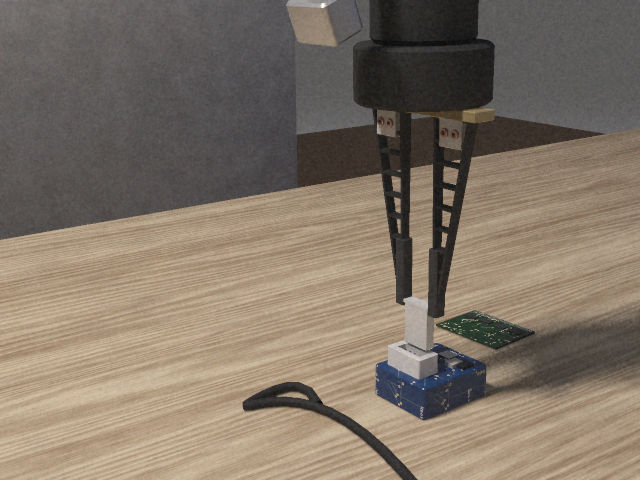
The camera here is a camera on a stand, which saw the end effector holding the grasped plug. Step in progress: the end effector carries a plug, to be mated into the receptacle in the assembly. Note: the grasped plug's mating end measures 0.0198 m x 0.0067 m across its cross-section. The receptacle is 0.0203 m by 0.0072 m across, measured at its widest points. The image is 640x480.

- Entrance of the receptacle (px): (412, 350)
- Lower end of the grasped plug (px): (418, 344)
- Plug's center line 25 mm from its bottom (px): (419, 307)
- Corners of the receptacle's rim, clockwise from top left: (397, 346), (405, 343), (428, 353), (419, 356)
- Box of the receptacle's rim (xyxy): [397, 343, 428, 356]
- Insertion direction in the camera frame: [0.01, 0.96, 0.29]
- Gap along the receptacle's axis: 2.0 mm
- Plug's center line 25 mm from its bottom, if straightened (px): (419, 307)
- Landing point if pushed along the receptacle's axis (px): (418, 347)
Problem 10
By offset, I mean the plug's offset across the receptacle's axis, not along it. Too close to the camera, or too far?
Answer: Too far.
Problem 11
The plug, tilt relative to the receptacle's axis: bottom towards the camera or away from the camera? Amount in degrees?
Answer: 0°
